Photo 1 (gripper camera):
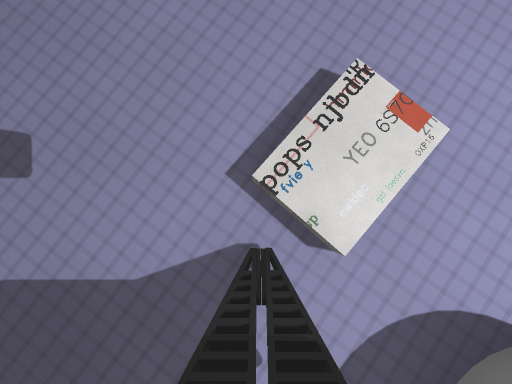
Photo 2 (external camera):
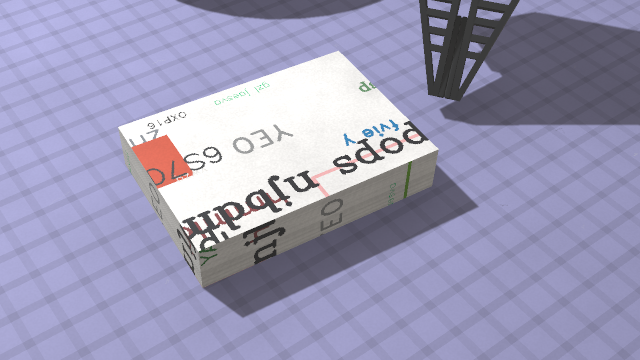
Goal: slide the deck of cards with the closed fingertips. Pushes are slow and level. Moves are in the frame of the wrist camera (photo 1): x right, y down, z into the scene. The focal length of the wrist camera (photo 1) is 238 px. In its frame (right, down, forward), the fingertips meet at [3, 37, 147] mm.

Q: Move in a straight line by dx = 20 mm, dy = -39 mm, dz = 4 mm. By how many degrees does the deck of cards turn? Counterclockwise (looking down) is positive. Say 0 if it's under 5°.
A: -6

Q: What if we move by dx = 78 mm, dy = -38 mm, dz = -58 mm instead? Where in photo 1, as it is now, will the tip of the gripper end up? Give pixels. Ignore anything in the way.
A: [472, 188]

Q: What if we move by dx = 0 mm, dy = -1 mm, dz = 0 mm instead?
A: [260, 249]
